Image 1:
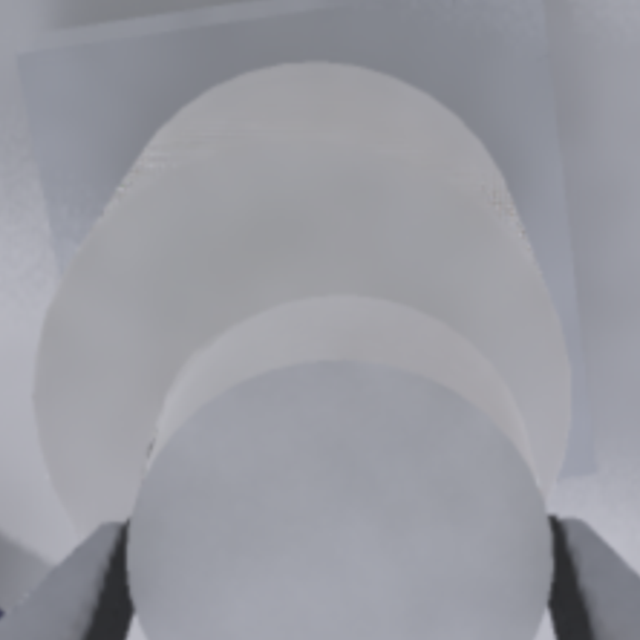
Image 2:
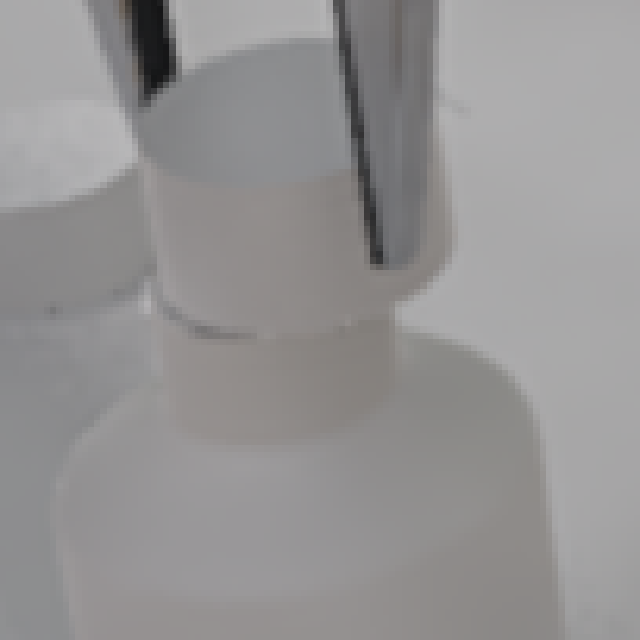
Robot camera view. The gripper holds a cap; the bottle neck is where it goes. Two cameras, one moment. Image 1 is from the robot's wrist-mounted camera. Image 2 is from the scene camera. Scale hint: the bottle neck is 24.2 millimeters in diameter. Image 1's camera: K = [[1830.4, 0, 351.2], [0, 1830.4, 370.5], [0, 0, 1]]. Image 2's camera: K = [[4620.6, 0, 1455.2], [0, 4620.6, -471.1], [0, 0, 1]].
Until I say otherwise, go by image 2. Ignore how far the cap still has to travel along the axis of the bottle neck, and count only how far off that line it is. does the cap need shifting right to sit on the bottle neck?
no
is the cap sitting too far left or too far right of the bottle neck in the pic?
too far right
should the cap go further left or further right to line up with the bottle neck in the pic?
further left
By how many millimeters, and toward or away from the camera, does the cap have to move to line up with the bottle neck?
1.7 mm away from the camera.
